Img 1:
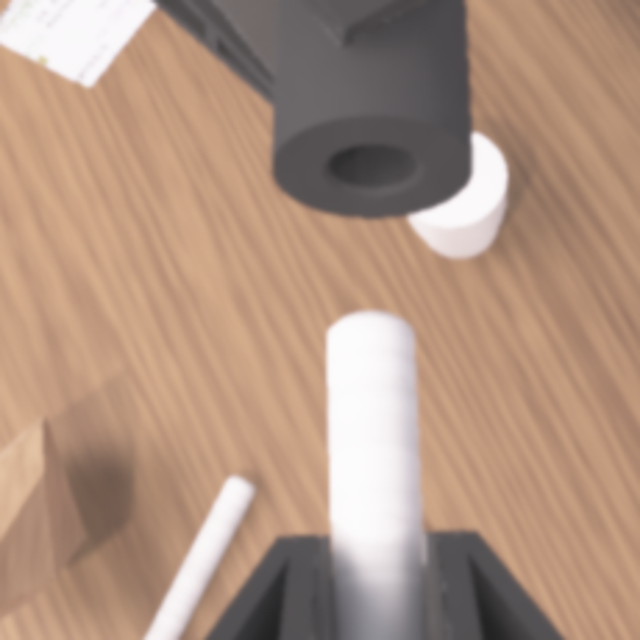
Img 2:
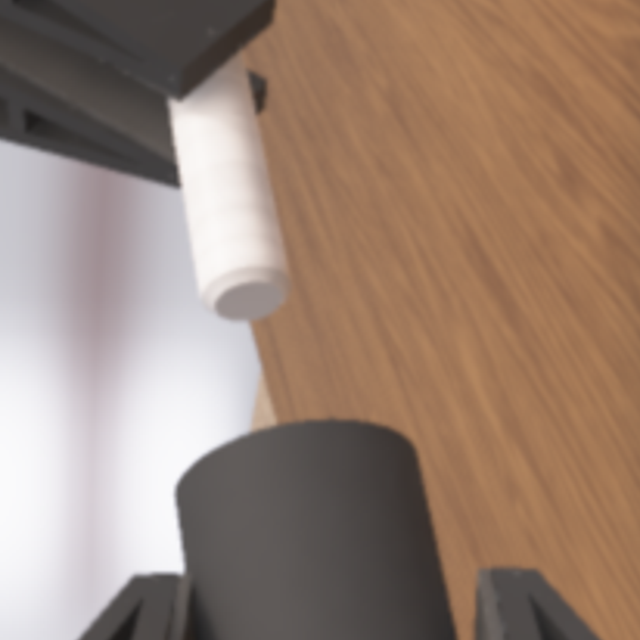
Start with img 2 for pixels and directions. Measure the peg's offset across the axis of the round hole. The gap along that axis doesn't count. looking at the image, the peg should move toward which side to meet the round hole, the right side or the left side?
the right side
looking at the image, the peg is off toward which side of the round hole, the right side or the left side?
the left side
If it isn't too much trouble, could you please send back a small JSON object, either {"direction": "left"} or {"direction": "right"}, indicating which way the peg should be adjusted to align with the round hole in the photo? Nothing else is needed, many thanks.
{"direction": "right"}
